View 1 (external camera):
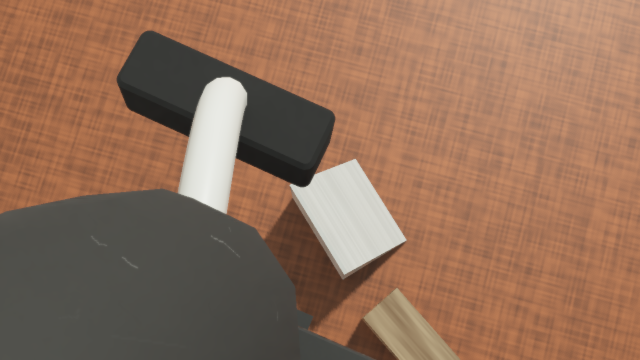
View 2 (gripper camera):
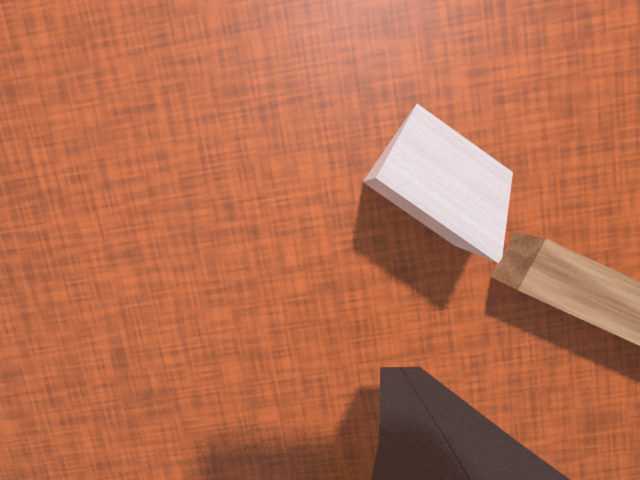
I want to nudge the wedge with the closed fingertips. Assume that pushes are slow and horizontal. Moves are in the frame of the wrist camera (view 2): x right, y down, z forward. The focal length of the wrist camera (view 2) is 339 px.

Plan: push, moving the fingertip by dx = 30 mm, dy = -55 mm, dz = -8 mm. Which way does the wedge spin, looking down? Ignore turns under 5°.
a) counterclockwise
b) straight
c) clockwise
a

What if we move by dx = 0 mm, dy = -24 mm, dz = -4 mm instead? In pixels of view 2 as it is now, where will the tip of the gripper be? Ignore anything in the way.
(401, 310)

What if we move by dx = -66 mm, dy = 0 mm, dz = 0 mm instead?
(217, 375)
